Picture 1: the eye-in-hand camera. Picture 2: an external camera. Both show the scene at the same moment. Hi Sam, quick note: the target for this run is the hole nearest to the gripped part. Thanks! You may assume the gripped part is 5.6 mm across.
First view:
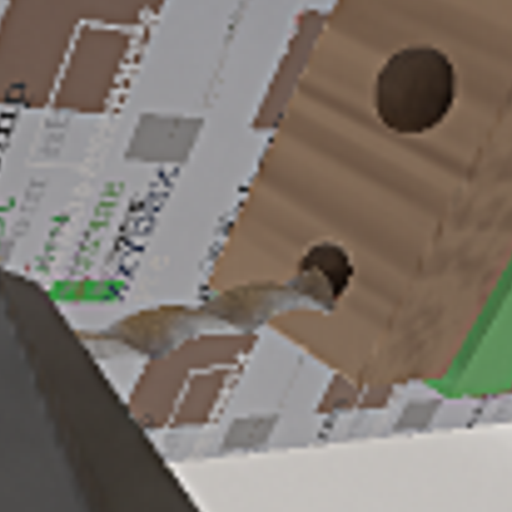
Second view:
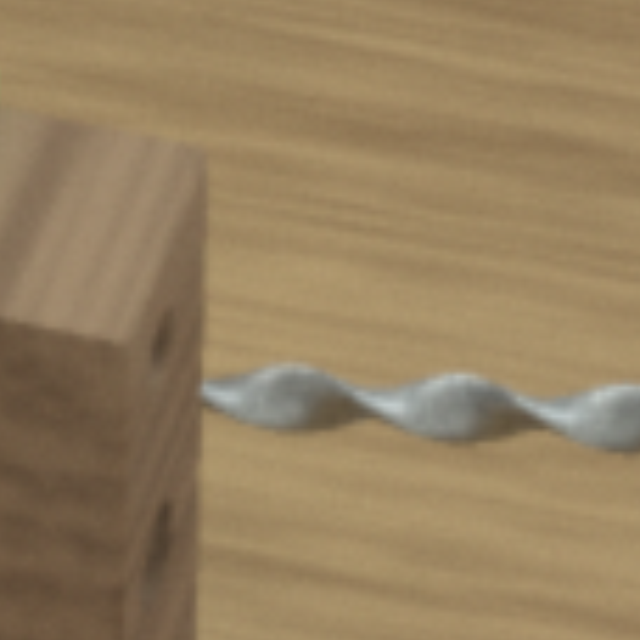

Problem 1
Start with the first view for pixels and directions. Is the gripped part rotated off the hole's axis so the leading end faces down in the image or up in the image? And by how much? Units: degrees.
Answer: 8° up

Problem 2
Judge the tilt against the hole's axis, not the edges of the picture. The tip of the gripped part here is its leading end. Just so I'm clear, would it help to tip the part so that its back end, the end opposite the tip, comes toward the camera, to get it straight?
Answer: Yes

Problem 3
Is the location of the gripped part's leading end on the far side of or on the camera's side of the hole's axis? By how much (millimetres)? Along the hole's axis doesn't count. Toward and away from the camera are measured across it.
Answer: 3.3 mm to the camera's side

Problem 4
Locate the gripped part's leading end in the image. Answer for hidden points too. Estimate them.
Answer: (322,290)

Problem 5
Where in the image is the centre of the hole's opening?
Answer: (323,271)

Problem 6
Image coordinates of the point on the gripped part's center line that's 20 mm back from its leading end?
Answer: (200,322)

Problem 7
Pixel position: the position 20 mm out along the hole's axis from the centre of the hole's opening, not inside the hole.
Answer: (218,273)

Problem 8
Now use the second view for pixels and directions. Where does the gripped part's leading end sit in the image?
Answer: (210,393)

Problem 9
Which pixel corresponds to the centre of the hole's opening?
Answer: (161,351)

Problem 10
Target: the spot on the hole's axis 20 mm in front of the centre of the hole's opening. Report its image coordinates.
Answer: (397,400)

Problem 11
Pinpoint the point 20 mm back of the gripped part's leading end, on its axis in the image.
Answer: (448,408)

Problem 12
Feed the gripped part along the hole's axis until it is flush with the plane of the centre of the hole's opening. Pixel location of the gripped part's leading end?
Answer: (147,381)

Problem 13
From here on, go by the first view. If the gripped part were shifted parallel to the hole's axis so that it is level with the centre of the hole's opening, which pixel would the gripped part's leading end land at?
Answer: (348,289)

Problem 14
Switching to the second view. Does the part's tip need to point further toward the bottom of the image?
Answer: No

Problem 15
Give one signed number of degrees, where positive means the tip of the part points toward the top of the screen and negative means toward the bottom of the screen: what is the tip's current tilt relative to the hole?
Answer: -8
